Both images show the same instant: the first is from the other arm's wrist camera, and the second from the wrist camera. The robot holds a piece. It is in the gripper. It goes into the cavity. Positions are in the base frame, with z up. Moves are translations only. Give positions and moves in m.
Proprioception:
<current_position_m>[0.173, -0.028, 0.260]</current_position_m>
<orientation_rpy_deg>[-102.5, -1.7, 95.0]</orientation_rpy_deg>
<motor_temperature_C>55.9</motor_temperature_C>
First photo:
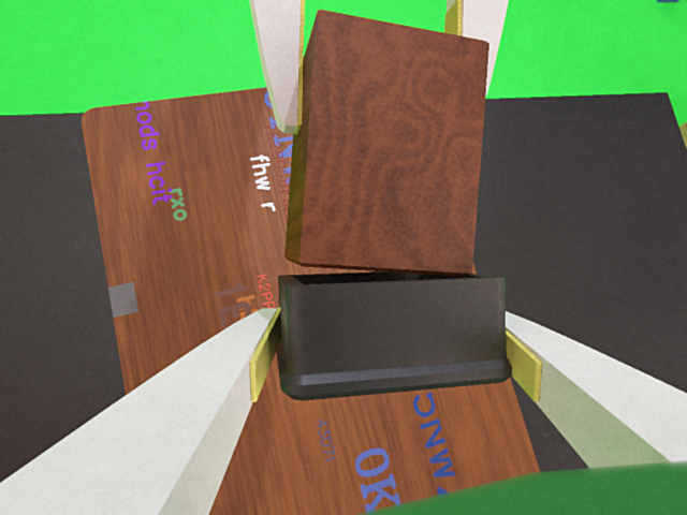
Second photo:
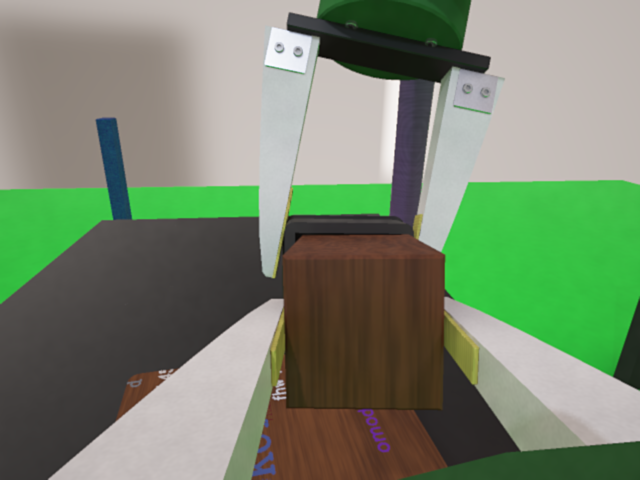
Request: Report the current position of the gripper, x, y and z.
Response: [0.173, -0.028, 0.260]

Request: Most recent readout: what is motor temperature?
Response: 55.9 C
